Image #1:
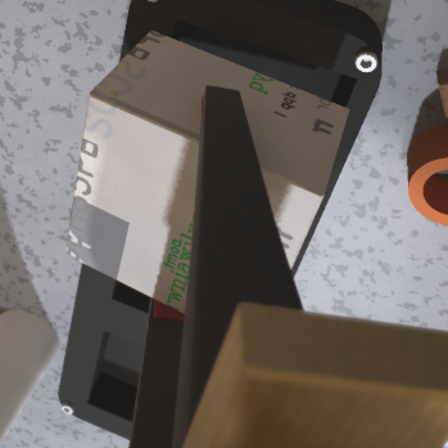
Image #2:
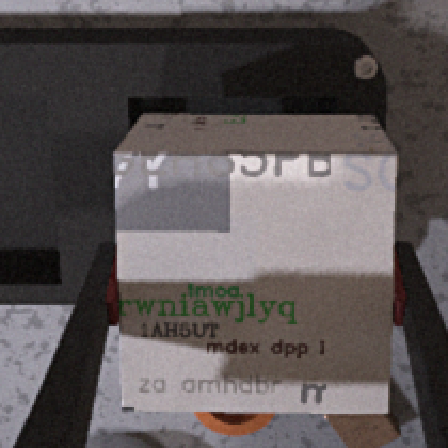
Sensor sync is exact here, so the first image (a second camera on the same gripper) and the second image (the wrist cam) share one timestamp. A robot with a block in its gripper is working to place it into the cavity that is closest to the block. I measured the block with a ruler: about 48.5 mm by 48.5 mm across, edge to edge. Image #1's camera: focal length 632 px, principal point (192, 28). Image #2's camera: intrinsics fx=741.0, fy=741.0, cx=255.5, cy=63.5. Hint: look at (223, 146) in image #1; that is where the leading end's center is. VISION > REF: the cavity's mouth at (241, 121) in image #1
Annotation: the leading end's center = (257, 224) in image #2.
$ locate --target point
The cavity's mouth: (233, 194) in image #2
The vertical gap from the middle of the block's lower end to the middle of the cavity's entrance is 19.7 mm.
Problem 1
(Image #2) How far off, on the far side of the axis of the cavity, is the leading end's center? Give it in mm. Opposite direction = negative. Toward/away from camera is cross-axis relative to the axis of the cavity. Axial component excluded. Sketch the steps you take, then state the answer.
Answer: Image #2: leading end at (257, 224), cavity at (233, 194)
Image #1: leading end at (223, 146), cavity at (241, 121)
Let g be the gap along the axis, d the offset away from image #2's camera, and s the offset to the right in image #2
s ≈ 5.7 mm
In image #2 it looks 6.0 mm out along the axis: 0.42 g + 0.91 d - 0.03 s = 6.0
In image #1 it looks 7.2 mm out along the axis: 0.6 g + 0.01 d - 0.8 s = 7.2
Solving: g = 19.6 mm, d = -2.3 mm
Answer: -2.3
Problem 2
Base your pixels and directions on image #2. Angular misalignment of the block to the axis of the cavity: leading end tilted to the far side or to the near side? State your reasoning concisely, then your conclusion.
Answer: Leading end at (257, 224)
20 mm back along its center line: (256, 264)
If it were straight, that would be at (258, 274)
The difference has a component of 9.7 px to the near side
At about 4.74 px/mm, that's 9.7 / 4.74 = 2.0 mm
Its back end leans asin(2.0 / 20) = 6° that way, so its leading end points to the far side
Answer: far side
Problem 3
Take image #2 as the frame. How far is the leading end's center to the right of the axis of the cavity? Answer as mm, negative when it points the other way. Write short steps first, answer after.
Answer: Leading end at (257, 224), cavity at (233, 194)
Gap along the axis ≈ 19.7 mm
Pushed straight in, it lands at (257, 186)
Its miss has a component of 23.6 px right
Scale that way ≈ 4.14 px/mm
Offset = 23.6 / 4.14 = 5.7 mm
Answer: 5.7
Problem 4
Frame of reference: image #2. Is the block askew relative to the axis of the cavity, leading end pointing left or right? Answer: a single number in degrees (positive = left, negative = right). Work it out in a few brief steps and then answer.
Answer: Leading end at (257, 224)
20 mm back along its center line: (256, 264)
If it were straight, that would be at (258, 274)
The difference has a component of 2.3 px left
At about 5.29 px/mm, that's 2.3 / 5.29 = 0.4 mm
Its back end leans asin(0.4 / 20) = 1° that way, so its leading end points right
Answer: -1
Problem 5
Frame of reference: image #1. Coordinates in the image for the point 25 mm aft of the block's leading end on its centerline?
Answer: (185, 213)
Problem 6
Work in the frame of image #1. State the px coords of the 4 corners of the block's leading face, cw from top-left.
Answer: (151, 29), (350, 108), (287, 252), (121, 176)
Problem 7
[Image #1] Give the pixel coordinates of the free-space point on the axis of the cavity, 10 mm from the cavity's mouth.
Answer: (233, 143)
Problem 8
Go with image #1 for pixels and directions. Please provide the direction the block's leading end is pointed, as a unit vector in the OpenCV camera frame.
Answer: [0.36, -0.42, 0.83]
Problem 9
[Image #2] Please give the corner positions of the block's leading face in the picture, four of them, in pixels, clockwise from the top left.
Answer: (143, 114), (373, 115), (368, 330), (148, 328)
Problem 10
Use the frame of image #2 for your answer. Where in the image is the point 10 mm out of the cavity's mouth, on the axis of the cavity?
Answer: (232, 213)
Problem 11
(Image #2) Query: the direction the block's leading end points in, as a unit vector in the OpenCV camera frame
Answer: [0.02, -0.16, 0.99]
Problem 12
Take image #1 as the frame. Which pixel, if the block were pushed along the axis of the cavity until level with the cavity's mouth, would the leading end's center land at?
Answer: (239, 102)
